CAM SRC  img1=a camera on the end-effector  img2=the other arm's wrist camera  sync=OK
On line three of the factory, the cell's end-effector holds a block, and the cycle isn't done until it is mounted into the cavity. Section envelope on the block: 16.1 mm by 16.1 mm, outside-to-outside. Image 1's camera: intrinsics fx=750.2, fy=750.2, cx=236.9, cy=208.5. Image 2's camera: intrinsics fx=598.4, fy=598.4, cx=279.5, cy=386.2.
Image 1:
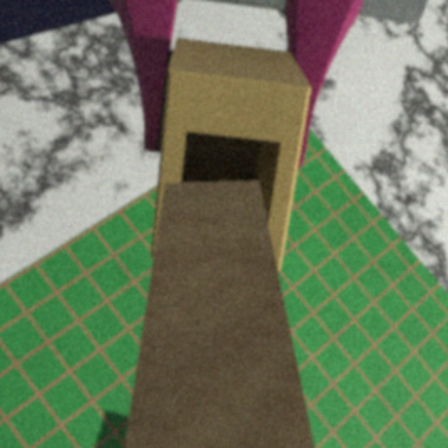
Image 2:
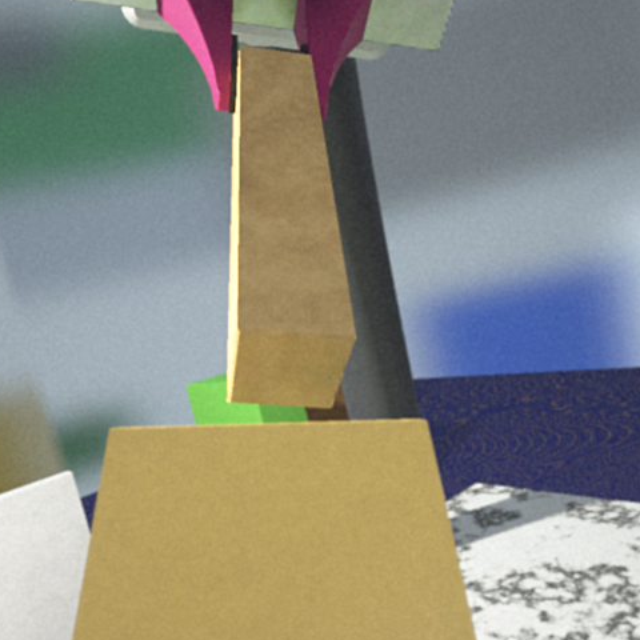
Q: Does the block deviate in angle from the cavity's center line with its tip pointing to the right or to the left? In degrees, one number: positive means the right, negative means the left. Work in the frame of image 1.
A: -0.3
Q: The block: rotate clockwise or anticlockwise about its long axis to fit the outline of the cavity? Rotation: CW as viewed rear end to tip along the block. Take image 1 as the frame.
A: Clockwise
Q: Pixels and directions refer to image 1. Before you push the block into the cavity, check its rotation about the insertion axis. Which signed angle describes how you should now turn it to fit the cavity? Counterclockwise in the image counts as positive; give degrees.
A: -8.2°
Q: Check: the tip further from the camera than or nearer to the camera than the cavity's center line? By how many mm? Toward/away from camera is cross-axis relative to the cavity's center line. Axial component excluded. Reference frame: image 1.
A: 0.3 mm nearer
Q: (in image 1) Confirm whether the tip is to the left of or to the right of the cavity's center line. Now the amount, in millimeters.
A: 3.2 mm left
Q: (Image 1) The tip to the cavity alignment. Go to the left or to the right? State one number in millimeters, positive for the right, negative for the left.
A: +3.2
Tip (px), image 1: (213, 224)
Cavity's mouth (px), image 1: (228, 181)
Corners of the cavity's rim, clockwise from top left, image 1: (186, 131), (281, 142), (267, 229), (176, 219)
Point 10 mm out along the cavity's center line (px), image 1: (229, 198)
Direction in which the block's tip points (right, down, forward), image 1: [-0.04, -0.36, 0.93]
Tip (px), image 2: (288, 373)
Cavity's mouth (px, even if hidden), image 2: (269, 526)
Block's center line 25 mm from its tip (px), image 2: (281, 260)
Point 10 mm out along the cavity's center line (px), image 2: (267, 454)
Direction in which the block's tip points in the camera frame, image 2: [0.04, 0.78, -0.63]
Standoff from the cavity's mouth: 23.8 mm
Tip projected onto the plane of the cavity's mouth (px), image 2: (296, 526)
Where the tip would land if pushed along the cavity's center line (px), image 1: (212, 180)
